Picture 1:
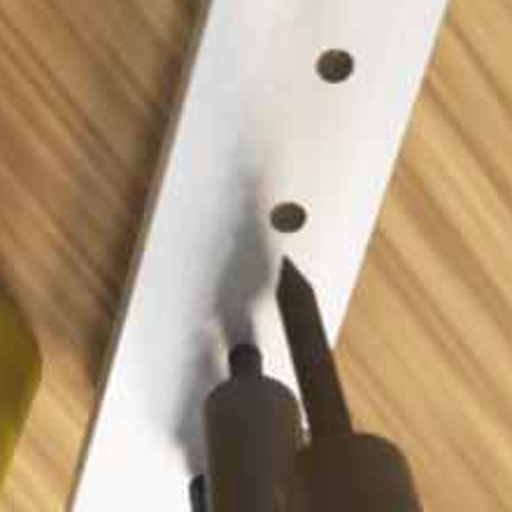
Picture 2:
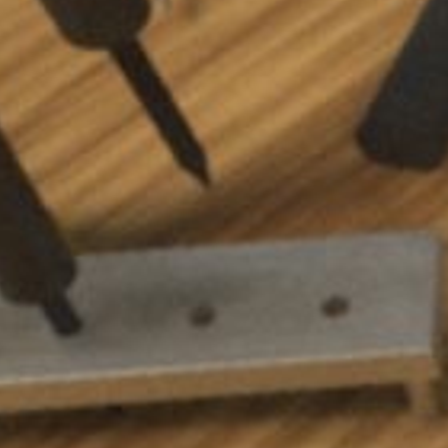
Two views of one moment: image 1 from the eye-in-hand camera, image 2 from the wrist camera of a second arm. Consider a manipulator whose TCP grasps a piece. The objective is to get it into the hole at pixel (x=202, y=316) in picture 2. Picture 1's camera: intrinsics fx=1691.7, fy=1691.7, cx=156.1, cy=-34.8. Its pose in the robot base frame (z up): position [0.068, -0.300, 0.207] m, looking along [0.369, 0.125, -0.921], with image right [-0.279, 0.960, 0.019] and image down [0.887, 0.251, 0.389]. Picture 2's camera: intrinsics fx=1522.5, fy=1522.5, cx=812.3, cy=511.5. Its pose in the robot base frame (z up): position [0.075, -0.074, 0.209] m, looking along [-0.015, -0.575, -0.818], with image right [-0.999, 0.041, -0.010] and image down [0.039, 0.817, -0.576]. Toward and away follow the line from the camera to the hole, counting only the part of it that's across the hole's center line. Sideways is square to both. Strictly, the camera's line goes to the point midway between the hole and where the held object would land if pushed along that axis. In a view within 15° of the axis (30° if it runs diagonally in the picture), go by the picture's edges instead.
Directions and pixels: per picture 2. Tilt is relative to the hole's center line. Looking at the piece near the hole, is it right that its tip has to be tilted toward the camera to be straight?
Yes
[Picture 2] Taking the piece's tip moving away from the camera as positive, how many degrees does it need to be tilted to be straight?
-3°
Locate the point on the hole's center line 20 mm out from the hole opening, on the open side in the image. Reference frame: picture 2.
(158, 228)
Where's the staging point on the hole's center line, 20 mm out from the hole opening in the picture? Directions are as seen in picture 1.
(304, 309)
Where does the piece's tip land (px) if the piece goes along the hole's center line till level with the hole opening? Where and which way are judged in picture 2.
(256, 292)
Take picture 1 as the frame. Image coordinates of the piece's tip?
(285, 256)
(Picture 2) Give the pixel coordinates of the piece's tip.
(210, 188)
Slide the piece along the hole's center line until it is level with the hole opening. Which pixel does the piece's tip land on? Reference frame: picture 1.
(268, 154)
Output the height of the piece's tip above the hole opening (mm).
23.2 mm
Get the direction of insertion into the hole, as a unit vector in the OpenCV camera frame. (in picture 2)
[0.01, 0.58, 0.82]
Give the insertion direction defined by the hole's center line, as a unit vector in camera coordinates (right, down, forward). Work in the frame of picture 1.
[-0.02, -0.39, 0.92]
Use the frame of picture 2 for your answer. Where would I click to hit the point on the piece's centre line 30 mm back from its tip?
(121, 41)
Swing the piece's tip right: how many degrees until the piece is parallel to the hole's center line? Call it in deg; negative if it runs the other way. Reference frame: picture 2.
-6
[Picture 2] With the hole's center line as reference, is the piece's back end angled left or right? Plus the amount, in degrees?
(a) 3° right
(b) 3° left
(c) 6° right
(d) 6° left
d
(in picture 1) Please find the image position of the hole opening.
(288, 217)
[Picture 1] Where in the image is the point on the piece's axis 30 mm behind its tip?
(335, 449)
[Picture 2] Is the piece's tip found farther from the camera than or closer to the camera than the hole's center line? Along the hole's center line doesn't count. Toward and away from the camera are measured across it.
farther
